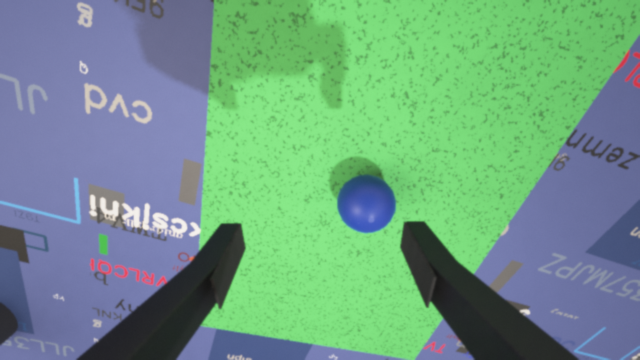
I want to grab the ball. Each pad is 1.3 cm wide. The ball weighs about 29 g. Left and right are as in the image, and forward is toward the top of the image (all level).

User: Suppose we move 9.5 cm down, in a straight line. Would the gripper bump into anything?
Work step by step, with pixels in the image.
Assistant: Path of the gripper's tip: (322, 235) to (321, 155)
Height above the table: 11.0 cm to 1.5 cm
Nothing is in the way.
Answer: No

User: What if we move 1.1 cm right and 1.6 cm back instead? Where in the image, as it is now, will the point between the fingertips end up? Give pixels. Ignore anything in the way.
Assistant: (348, 265)

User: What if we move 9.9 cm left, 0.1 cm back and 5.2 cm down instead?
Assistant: (154, 181)
